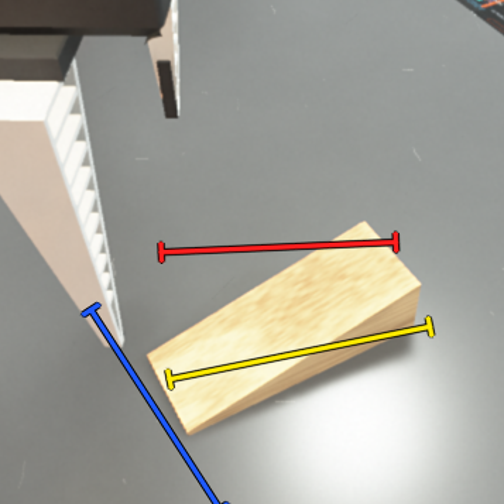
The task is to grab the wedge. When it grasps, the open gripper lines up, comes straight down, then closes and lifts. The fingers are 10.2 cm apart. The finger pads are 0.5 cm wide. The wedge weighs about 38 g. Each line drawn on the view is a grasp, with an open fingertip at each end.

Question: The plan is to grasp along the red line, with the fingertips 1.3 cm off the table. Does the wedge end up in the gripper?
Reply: No
